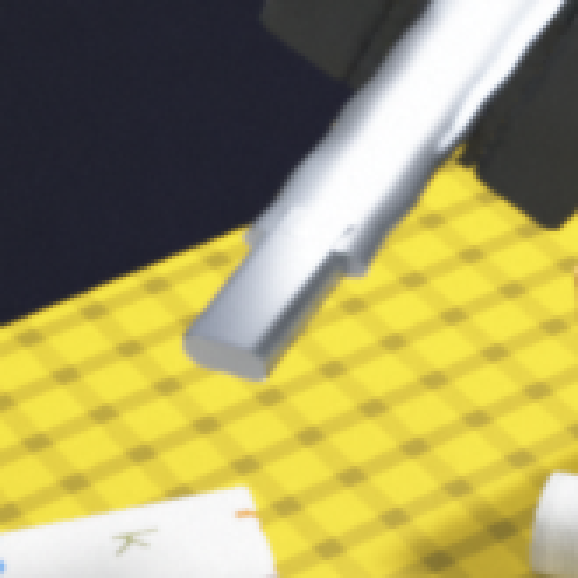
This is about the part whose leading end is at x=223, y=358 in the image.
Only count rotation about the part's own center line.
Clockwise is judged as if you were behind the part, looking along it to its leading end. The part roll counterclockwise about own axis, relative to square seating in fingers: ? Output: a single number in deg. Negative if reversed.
-32
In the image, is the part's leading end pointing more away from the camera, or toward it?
toward
